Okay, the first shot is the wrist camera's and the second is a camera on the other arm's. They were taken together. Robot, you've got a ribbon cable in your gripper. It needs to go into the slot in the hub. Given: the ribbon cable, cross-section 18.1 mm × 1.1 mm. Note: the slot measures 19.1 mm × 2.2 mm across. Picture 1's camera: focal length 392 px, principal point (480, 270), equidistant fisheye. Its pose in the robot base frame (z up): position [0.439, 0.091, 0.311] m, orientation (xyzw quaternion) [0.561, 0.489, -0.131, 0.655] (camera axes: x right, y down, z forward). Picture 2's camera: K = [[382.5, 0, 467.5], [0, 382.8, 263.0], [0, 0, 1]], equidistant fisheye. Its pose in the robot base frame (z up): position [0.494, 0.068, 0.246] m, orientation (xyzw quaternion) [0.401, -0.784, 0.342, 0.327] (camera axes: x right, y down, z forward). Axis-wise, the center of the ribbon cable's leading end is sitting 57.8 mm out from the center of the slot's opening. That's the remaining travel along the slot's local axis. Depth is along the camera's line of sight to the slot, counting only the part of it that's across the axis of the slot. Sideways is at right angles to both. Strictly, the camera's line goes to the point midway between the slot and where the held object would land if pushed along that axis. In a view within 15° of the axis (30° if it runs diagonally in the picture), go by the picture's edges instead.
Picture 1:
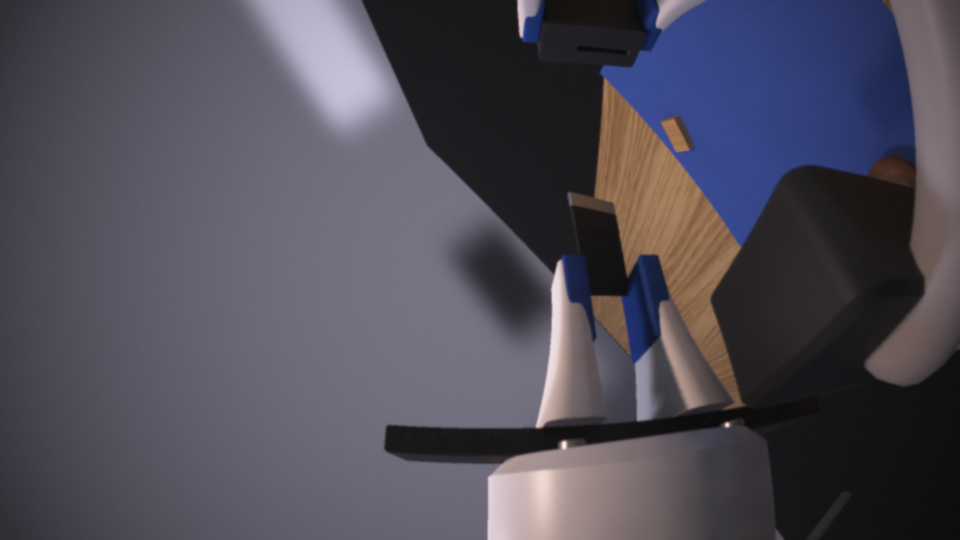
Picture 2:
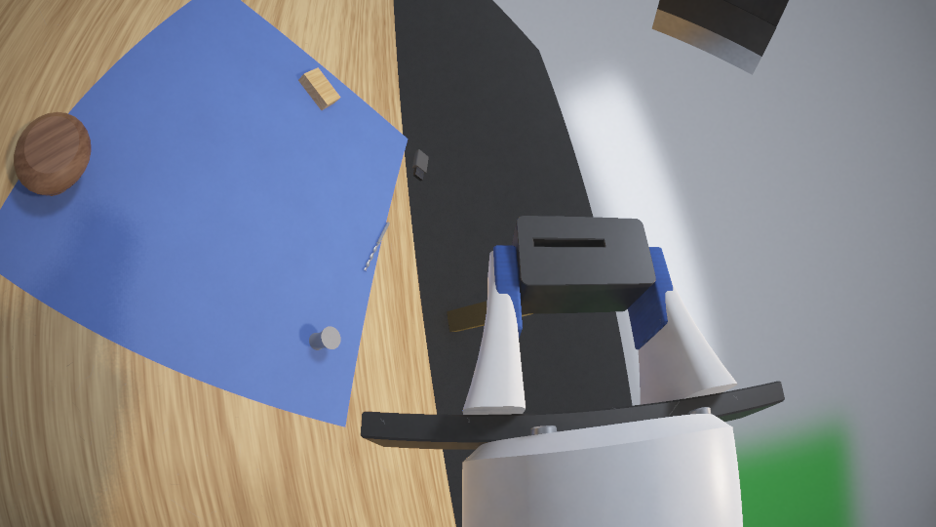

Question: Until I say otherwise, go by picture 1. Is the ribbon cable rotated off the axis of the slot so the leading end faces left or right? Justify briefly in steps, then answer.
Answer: Leading end at (591, 198)
20 mm back along its center line: (603, 262)
If it were straight, that would be at (597, 264)
The difference has a component of 6.7 px right
At about 3.51 px/mm, that's 6.7 / 3.51 = 1.9 mm
Its back end leans asin(1.9 / 20) = 5° that way, so its leading end points left
Final answer: left
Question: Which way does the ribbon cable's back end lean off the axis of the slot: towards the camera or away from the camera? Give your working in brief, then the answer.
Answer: If it were straight, the ribbon cable would be seen about 68° from end-on
It's seen about 66° from end-on
Its back end leans 68 - 66 = 2° towards the camera, so its leading end points away from the camera
Final answer: towards
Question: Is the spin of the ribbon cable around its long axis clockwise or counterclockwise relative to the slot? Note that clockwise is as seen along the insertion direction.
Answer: clockwise
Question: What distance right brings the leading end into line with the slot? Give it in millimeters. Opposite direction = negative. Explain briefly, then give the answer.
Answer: Leading end at (591, 198), slot at (603, 50)
Gap along the axis ≈ 57.8 mm
Pushed straight in, it lands at (571, 53)
Its miss has a component of 31.5 px left
Scale that way ≈ 2.73 px/mm
Offset = 31.5 / 2.73 = 11.5 mm
Final answer: 11.5
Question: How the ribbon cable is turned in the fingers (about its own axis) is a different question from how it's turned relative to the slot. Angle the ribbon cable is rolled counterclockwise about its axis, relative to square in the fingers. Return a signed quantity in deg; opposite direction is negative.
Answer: -30
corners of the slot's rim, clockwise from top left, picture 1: (578, 46), (629, 51), (627, 55), (577, 50)
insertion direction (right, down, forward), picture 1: [0.00, -0.98, 0.21]
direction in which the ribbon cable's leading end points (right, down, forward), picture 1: [-0.08, -0.96, 0.27]
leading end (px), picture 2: (703, 49)
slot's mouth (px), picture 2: (569, 242)
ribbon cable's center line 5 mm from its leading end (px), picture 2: (712, 24)
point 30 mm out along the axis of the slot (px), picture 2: (603, 165)
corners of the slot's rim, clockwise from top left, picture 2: (533, 238), (603, 239), (604, 246), (534, 246)
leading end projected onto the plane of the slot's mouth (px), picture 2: (608, 233)
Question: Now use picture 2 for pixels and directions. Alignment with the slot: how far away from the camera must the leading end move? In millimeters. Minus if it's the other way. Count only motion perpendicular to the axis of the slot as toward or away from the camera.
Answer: -8.5
